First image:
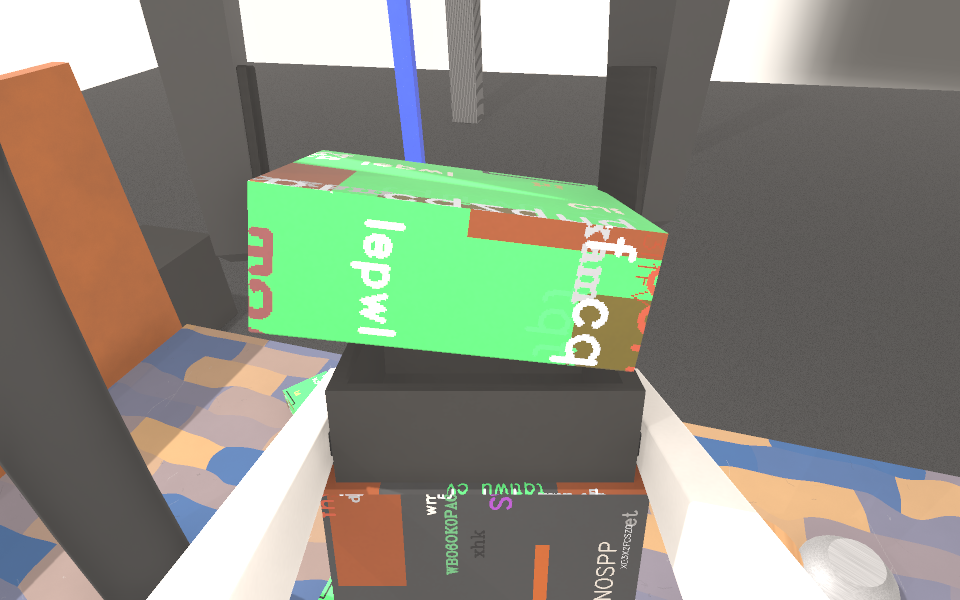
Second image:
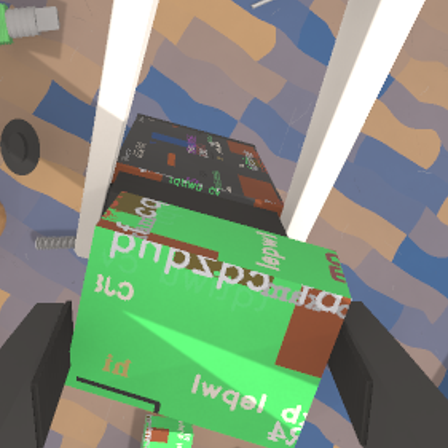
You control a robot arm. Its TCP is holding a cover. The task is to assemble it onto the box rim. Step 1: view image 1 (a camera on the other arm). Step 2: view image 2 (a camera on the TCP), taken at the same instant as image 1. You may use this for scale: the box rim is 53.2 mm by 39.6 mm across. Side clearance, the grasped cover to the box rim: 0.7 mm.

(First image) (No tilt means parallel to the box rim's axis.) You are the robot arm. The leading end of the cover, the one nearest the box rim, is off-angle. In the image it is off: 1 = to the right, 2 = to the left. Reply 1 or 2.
2
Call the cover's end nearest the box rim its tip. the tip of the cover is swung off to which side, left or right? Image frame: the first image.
left
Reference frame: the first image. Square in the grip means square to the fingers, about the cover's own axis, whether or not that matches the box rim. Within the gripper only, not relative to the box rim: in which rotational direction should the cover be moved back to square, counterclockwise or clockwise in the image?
Counterclockwise
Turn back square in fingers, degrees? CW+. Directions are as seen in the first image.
-14°
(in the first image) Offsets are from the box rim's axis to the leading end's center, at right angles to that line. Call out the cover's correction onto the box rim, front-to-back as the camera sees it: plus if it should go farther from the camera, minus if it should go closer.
+1 mm
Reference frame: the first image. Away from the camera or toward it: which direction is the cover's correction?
Away from the camera.
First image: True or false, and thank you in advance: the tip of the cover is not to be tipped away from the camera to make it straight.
False
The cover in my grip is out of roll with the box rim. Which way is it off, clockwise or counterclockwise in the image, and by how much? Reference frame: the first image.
Counterclockwise, by 2°.
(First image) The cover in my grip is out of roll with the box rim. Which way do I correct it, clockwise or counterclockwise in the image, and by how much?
Clockwise, by 2°.
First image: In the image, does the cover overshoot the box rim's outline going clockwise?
No.
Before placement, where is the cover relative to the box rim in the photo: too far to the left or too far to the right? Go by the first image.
It's too far to the left.
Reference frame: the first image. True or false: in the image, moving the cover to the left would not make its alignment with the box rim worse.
False
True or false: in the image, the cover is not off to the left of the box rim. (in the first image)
False
